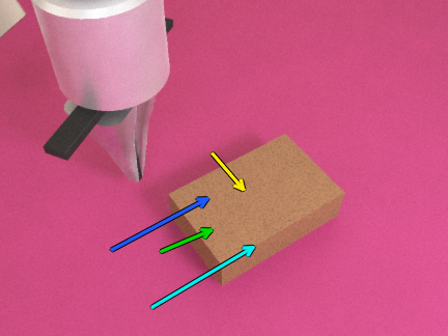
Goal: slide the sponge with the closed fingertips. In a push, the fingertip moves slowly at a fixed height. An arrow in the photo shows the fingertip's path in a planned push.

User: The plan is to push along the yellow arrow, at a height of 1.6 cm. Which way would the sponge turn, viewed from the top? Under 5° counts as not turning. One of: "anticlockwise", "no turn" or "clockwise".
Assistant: no turn
